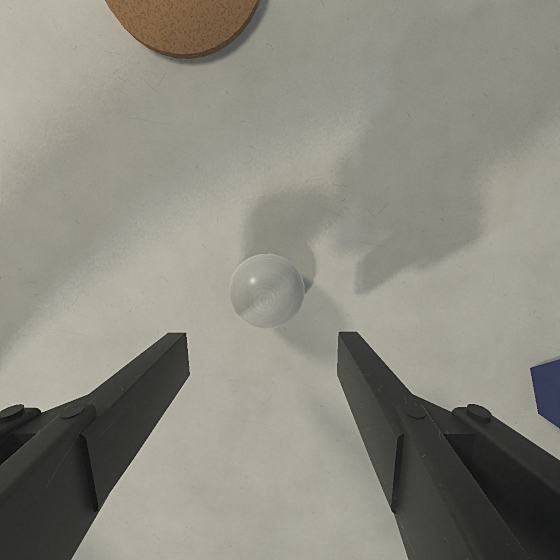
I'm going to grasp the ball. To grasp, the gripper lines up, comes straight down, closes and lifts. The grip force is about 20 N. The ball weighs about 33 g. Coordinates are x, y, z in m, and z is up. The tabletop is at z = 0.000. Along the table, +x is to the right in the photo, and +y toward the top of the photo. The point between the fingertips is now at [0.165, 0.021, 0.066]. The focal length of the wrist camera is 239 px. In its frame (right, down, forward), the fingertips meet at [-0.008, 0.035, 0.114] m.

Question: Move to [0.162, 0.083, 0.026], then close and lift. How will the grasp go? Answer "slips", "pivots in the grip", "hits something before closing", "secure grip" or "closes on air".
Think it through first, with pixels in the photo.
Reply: Open fingertips: [202, 223] and [322, 222]
Their height above the table: 0.026 m
Way in: clear.
Between the pads: nothing. They close 0.007 m to the side of it.
Answer: closes on air
